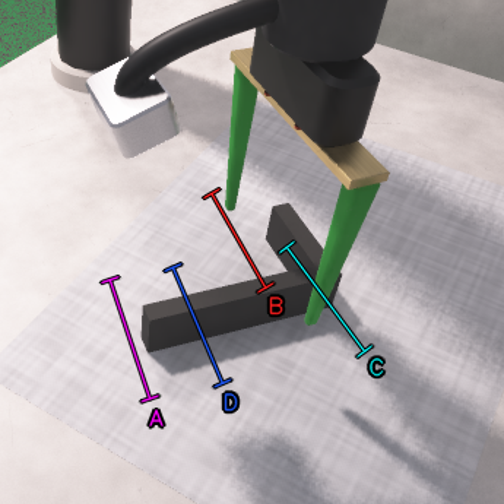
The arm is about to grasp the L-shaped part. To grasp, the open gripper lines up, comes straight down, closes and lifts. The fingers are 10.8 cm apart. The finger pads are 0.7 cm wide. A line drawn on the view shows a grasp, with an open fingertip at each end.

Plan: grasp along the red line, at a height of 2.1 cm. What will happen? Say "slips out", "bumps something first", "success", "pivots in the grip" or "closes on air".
bumps something first
